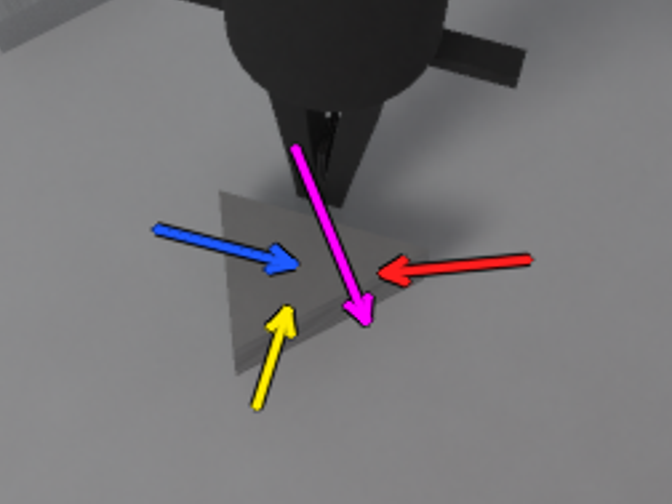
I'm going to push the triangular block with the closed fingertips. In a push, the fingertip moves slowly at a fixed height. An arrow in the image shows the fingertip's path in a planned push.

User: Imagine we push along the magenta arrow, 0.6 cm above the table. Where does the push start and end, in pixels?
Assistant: From [295, 148] to [365, 320]

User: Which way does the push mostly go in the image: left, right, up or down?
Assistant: down

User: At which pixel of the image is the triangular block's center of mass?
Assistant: [294, 277]

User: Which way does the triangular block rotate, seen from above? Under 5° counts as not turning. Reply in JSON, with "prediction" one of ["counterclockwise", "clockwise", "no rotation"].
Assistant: {"prediction": "clockwise"}
